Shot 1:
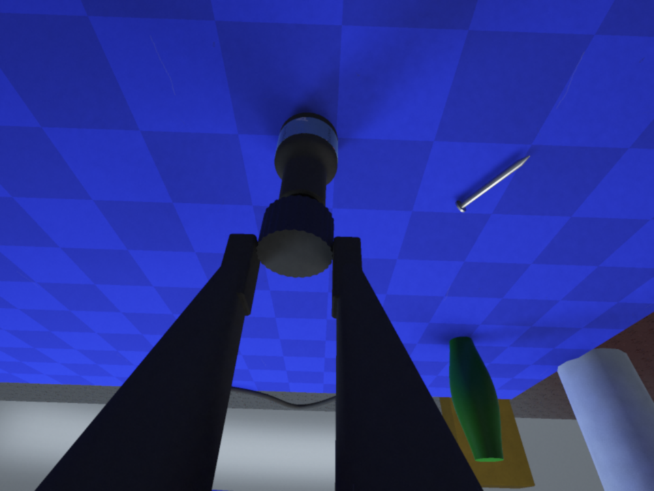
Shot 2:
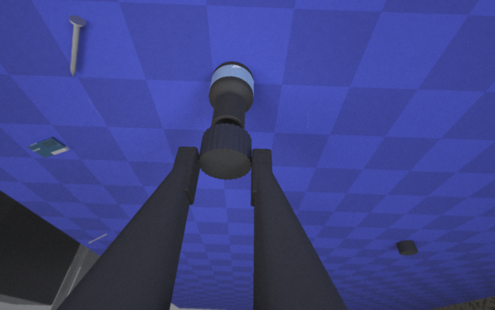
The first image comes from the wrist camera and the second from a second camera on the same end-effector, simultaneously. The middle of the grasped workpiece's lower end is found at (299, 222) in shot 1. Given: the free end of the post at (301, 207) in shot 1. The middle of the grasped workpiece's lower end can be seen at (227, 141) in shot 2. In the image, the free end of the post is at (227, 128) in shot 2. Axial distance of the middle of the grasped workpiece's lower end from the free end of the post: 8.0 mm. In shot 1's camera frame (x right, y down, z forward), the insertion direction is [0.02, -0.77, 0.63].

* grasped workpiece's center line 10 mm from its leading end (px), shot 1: (296, 243)
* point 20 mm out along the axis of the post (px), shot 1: (297, 250)
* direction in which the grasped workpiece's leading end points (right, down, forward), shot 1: [0.04, -0.76, 0.65]
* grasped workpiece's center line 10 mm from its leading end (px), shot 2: (225, 156)
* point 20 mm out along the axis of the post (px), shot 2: (224, 158)
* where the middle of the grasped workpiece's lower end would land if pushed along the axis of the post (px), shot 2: (228, 129)
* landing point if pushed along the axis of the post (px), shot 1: (300, 206)
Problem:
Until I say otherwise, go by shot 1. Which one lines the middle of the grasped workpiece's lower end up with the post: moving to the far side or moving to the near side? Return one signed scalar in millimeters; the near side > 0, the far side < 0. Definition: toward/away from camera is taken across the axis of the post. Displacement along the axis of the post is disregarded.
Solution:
-1
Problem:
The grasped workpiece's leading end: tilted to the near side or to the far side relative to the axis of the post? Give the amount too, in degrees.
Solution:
far side, 1.0°
